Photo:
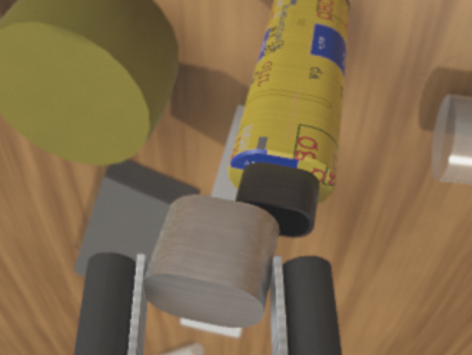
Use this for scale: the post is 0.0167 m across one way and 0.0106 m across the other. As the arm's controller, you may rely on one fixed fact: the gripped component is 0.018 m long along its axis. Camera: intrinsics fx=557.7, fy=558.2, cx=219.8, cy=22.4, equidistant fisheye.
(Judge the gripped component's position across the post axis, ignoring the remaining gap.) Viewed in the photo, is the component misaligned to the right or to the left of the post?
Left
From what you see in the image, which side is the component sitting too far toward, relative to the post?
The left
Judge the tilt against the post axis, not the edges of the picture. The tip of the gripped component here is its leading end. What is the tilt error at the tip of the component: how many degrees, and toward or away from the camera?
3° away from the camera
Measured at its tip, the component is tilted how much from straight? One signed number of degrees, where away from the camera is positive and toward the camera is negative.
+3°
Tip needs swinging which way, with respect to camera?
Toward the camera.
